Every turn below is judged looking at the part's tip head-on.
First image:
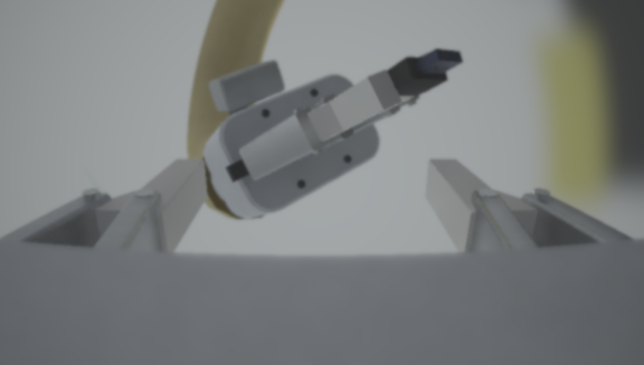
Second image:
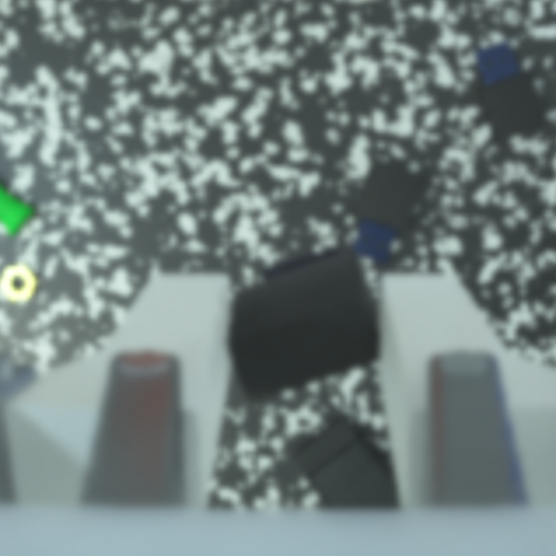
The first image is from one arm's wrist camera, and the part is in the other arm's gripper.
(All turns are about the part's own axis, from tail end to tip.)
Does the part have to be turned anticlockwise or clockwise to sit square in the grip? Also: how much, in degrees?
20° anticlockwise
